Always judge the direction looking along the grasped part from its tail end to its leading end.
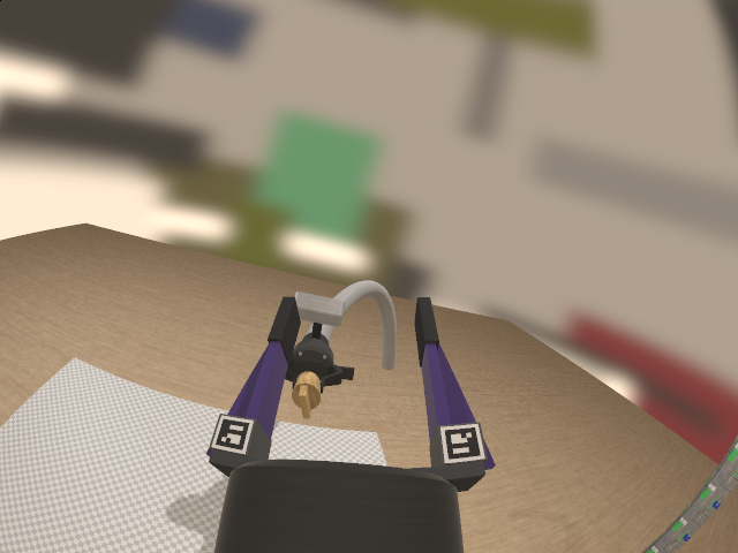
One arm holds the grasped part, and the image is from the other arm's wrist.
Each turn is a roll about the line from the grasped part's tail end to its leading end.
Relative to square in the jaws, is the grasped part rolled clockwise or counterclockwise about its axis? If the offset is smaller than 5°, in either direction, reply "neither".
Clockwise
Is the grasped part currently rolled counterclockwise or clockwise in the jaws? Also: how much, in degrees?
Clockwise, 12.0°
